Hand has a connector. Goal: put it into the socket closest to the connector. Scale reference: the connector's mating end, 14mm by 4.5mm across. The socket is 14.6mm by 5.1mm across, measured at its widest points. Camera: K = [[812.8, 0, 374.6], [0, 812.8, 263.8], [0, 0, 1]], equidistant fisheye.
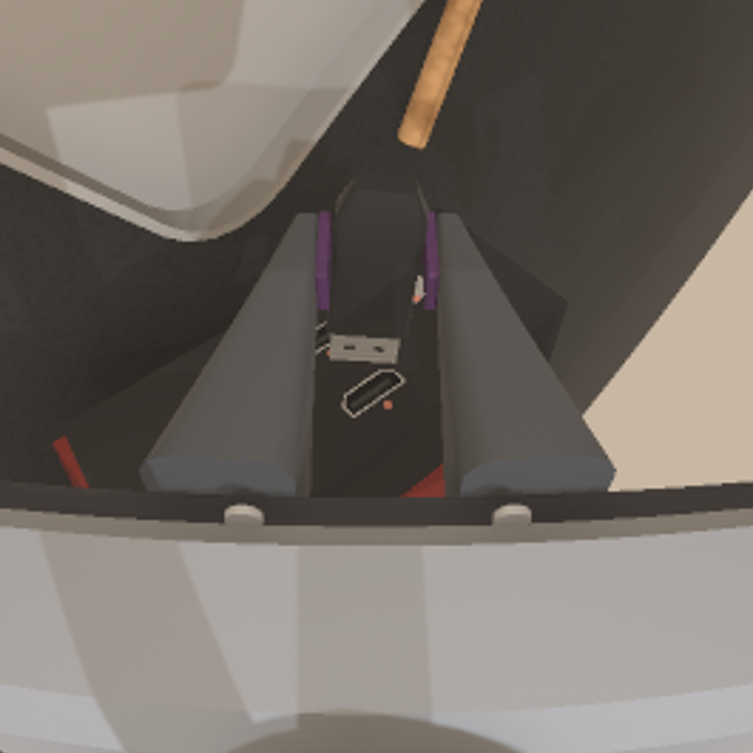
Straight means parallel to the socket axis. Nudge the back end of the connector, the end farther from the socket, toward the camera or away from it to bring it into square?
Toward the camera

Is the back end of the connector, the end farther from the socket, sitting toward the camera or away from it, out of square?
Away from it

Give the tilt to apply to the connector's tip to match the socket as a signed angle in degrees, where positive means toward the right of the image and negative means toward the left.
+3°

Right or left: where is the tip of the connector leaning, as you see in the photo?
left

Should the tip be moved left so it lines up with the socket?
no

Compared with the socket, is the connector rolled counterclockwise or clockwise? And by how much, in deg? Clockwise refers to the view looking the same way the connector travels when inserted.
clockwise, 42 degrees

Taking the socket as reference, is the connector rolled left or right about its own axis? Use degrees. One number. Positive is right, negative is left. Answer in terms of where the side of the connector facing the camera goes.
-42
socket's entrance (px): (371,390)
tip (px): (362,353)
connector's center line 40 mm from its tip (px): (382,206)
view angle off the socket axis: 37 degrees
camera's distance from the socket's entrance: 17.9 cm
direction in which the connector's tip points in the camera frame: [-0.10, 0.73, 0.67]
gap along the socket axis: 10.2 mm
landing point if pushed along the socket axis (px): (360,382)
